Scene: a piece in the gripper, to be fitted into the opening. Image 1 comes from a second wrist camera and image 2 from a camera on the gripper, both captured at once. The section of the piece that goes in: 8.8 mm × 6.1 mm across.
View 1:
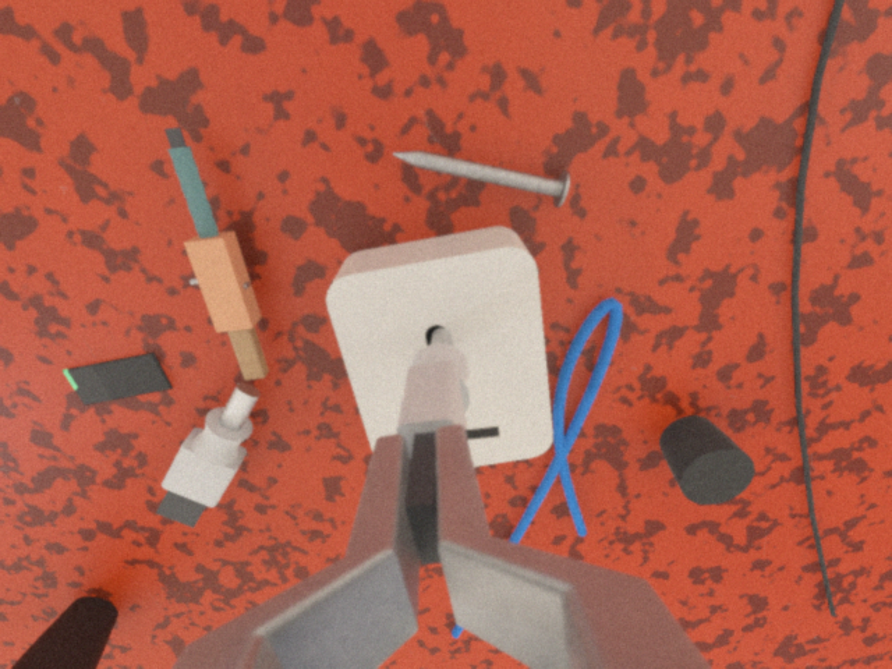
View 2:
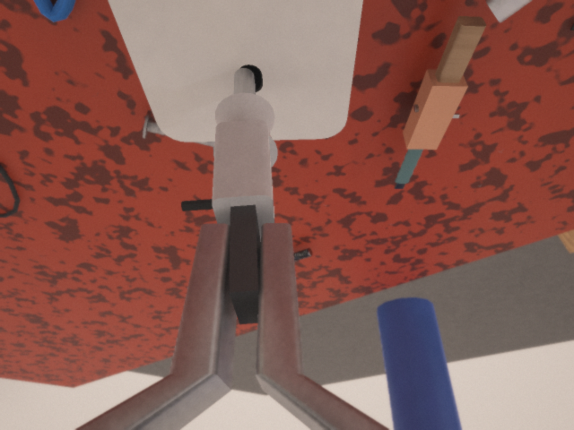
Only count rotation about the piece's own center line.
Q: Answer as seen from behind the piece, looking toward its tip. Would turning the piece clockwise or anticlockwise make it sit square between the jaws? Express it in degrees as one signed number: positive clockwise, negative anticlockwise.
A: 0
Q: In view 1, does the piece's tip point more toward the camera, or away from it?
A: Away
